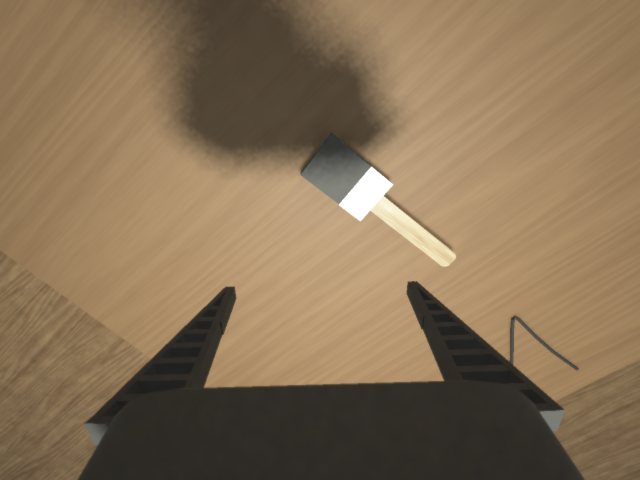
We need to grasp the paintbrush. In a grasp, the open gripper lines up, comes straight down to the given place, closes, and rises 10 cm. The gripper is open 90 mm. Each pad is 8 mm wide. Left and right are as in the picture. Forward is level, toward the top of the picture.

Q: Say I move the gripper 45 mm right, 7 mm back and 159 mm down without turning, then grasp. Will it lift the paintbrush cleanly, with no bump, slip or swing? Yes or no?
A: Yes

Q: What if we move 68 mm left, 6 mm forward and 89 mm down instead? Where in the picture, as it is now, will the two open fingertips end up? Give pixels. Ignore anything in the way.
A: [168, 220] and [288, 217]

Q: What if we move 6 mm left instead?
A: [224, 292] and [395, 287]

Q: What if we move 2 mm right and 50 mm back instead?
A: [248, 364] and [402, 360]

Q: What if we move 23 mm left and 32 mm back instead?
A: [201, 341] and [360, 336]

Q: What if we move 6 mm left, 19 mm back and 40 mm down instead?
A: [241, 282] and [379, 278]

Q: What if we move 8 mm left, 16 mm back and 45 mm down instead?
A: [239, 274] and [376, 271]

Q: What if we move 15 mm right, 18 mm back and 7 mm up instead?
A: [264, 328] and [434, 323]

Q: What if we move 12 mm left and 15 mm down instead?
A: [220, 277] and [380, 273]
